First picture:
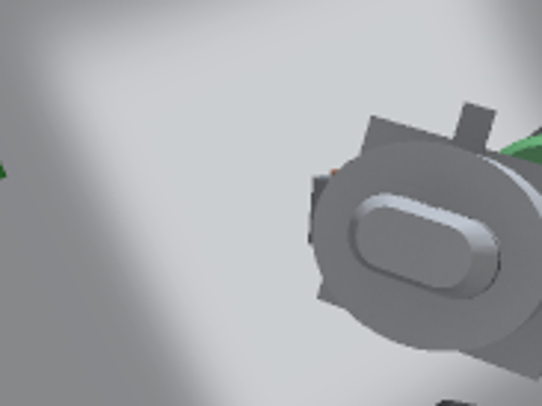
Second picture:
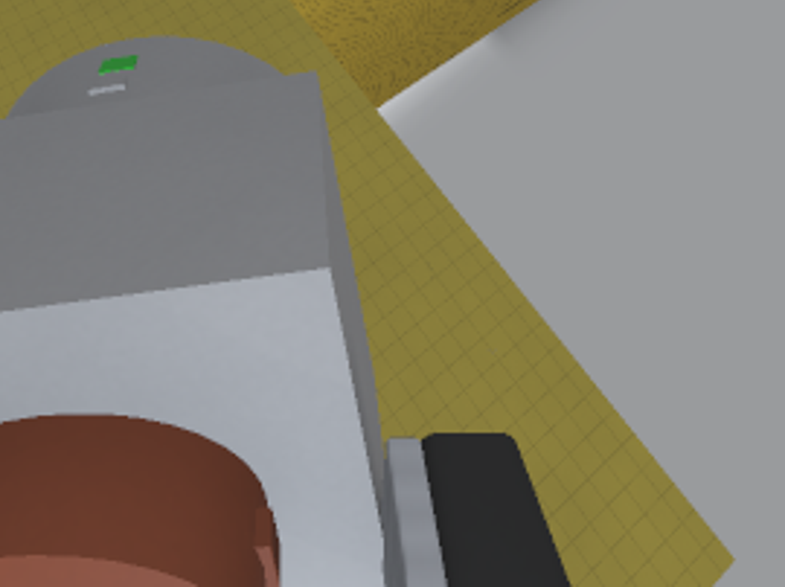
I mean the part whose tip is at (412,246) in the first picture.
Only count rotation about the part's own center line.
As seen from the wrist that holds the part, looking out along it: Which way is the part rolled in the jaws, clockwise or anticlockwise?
Anticlockwise

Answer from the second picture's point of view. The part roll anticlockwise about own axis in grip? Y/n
Yes

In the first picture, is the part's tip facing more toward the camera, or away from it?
Toward
